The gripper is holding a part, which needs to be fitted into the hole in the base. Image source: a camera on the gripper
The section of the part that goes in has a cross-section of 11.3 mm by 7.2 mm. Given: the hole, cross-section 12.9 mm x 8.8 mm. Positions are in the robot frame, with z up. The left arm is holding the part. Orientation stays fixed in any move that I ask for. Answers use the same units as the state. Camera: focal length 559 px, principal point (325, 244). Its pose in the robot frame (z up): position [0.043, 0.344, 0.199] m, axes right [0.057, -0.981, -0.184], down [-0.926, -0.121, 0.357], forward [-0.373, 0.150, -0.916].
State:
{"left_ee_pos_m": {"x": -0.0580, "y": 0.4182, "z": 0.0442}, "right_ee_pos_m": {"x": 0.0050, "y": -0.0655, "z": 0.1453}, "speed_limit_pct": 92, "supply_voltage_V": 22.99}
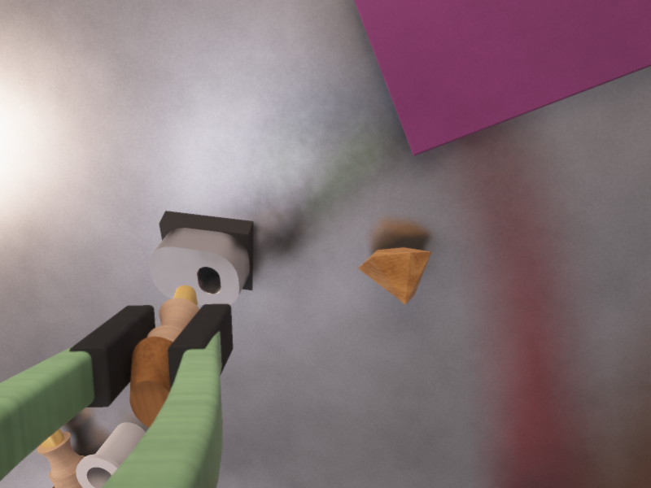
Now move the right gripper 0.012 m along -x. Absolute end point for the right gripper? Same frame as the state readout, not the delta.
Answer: {"x": -0.0070, "y": -0.0655, "z": 0.1453}
